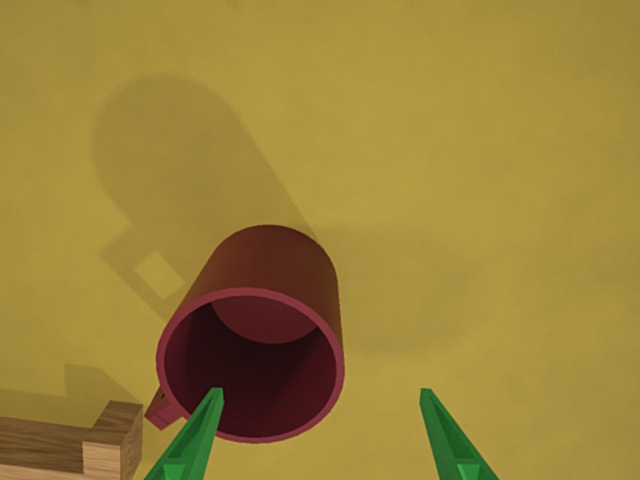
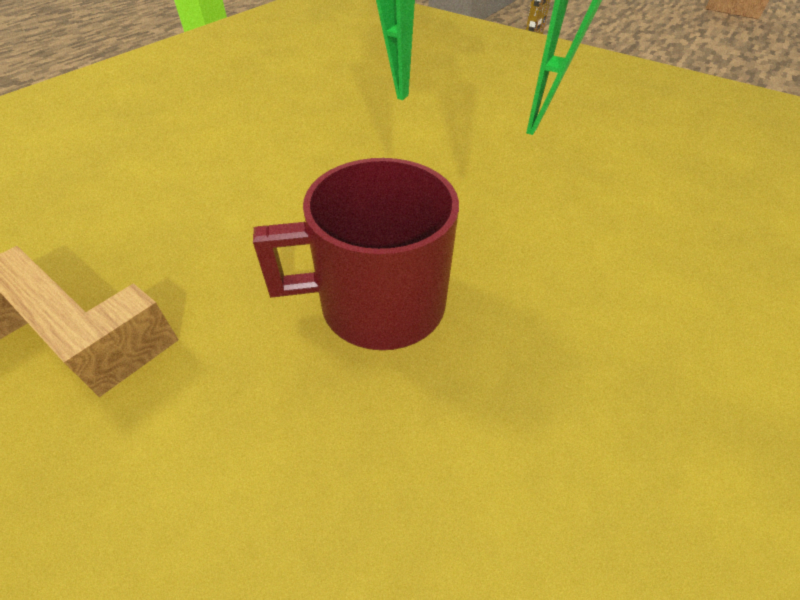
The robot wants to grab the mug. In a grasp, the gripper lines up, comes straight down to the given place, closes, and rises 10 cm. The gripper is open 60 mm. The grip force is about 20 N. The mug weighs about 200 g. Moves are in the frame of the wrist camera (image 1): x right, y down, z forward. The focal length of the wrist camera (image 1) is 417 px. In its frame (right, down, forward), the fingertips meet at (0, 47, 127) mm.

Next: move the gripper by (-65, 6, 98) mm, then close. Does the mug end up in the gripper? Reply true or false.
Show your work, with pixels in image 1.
Open fingertips: (146, 339) and (256, 339)
Their height above the table: 30 mm
Way in: clear.
The fingers overlap it by 47 mm from their tips.
Width at the pads: 8 mm
Once gripped, the pads press on it about 10° from head-on.
Weight: about 200 g
Center of mass: (255, 322), 32 mm horizontally from the middle of where it's gripped
The pads can hold that.
Answer: true

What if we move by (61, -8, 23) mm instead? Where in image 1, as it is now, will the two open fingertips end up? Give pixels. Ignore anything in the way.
(406, 348) and (573, 348)

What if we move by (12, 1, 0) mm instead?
(263, 399) and (460, 399)
